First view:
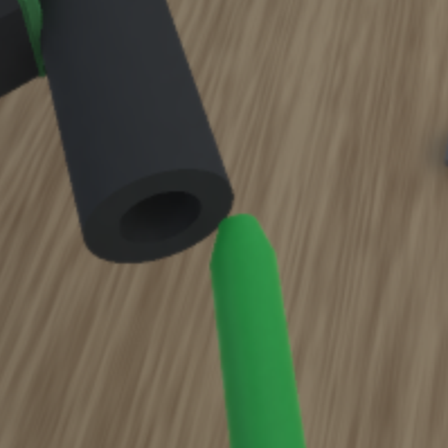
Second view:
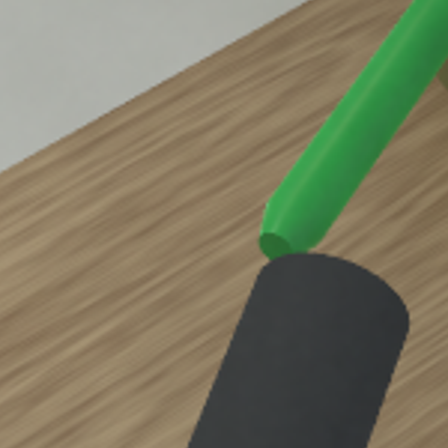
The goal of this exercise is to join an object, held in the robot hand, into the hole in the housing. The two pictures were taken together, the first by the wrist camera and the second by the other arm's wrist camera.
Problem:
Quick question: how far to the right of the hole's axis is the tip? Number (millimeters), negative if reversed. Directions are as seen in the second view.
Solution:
-6.0
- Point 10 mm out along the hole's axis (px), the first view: (190, 324)
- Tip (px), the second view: (275, 248)
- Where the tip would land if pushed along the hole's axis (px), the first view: (227, 192)
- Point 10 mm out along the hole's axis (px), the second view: (369, 208)
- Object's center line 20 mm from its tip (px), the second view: (384, 94)
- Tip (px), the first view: (237, 223)

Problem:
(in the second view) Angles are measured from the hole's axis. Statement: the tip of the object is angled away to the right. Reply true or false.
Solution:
false

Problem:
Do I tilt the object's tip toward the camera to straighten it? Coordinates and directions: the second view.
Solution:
No.
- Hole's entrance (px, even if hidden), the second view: (331, 306)
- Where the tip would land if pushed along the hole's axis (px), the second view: (262, 279)
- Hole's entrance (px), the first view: (160, 217)
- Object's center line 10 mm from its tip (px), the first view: (253, 342)

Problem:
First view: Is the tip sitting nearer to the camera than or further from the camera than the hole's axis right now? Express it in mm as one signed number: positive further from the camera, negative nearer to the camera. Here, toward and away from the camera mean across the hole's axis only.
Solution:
-0.2
